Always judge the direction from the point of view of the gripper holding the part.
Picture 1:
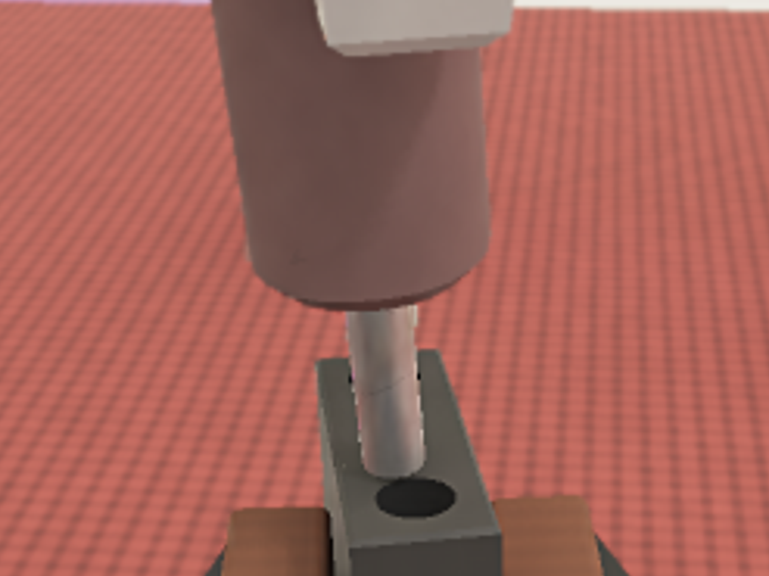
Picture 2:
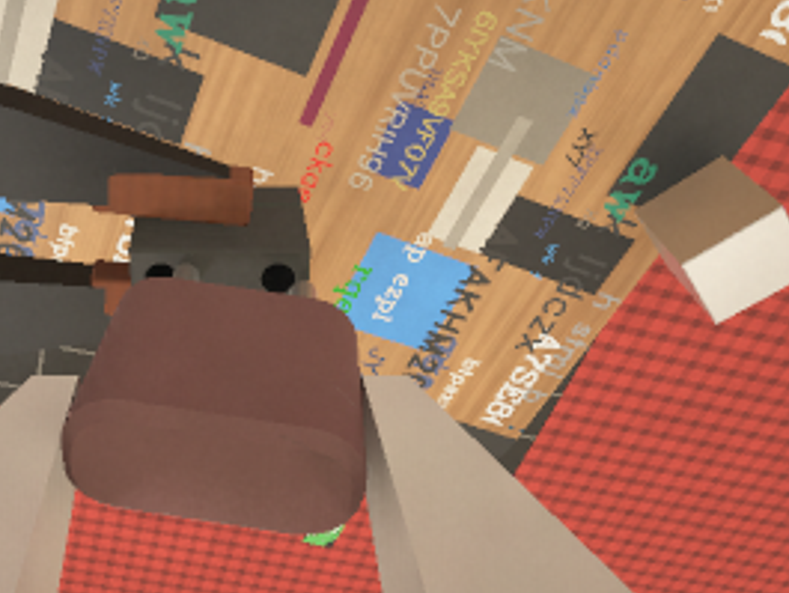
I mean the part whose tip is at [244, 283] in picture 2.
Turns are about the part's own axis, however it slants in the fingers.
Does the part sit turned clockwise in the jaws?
Yes
